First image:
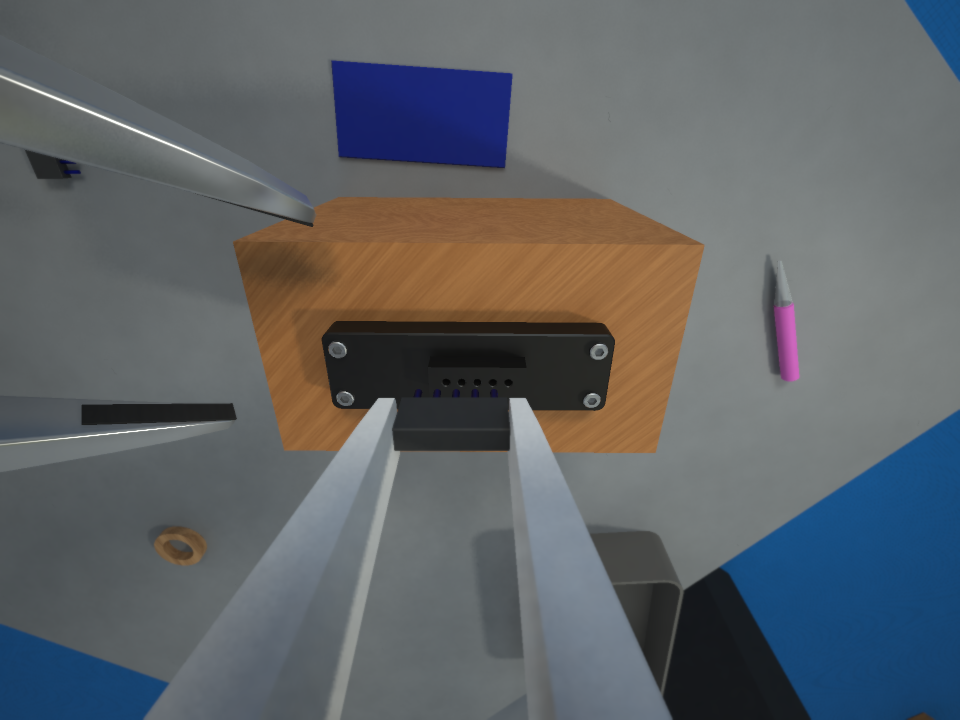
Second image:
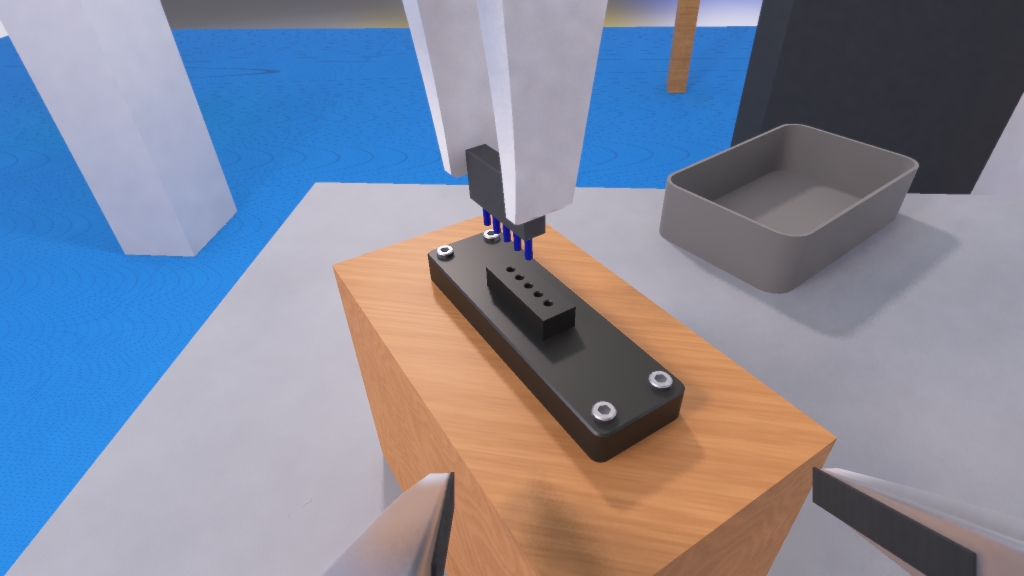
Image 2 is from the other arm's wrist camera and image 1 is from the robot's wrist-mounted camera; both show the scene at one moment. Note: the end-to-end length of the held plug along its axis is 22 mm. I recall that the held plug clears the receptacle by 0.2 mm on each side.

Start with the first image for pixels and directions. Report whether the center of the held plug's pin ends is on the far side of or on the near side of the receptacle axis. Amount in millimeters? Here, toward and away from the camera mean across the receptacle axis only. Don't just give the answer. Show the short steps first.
The first image: leading end at (456, 392), receptacle at (477, 382)
The second image: leading end at (507, 240), receptacle at (528, 285)
Let g be the gap along the axis, d the offset away from the first image's camera, and s the offset to the right in the first image
s ≈ -6.0 mm
In the first image it looks 2.6 mm out along the axis: 0.5 g + 0.87 d + 0.04 s = 2.6
In the second image it looks 11.9 mm out along the axis: 0.8 g + 0.3 d + 0.52 s = 11.9
Solving: g = 22.4 mm, d = -9.6 mm
Final answer: near side, 9.6 mm
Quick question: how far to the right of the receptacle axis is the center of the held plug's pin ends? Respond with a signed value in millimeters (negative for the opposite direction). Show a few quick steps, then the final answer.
Leading end at (456, 392), receptacle at (477, 382)
Gap along the axis ≈ 22.8 mm
Pushed straight in, it lands at (460, 354)
Its miss has a component of 18.8 px left
Scale that way ≈ 3.11 px/mm
Offset = 18.8 / 3.11 = 6.0 mm
Final answer: -6.0
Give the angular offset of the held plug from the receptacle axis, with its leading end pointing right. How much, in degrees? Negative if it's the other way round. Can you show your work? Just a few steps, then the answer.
Leading end at (456, 392)
20 mm back along its center line: (452, 436)
If it were straight, that would be at (451, 437)
The difference has a component of 0.3 px right
At about 4.37 px/mm, that's 0.3 / 4.37 = 0.1 mm
Its tail end leans asin(0.1 / 20) = 0° that way
Final answer: 0
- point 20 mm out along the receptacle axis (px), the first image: (476, 417)
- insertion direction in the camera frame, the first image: [0.00, -0.45, 0.89]
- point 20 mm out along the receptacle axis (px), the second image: (528, 228)
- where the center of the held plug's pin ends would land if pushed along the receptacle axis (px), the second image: (509, 307)
